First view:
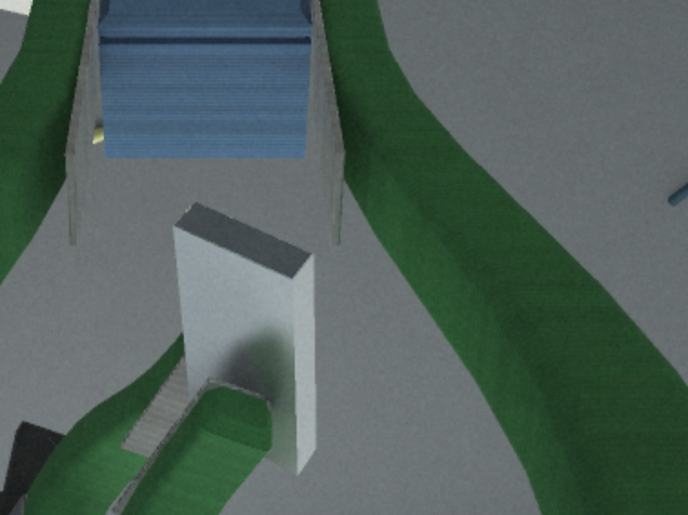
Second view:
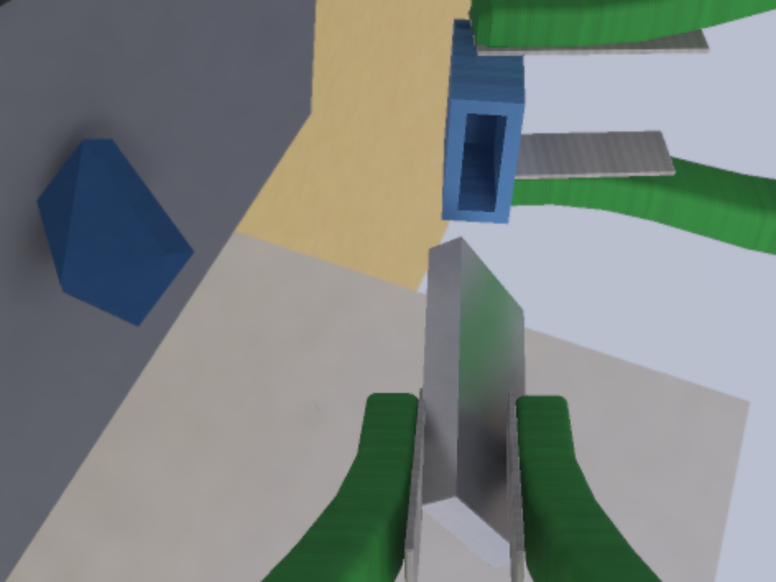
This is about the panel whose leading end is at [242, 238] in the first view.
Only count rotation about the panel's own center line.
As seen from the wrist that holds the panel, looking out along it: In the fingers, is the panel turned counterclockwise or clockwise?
Counterclockwise
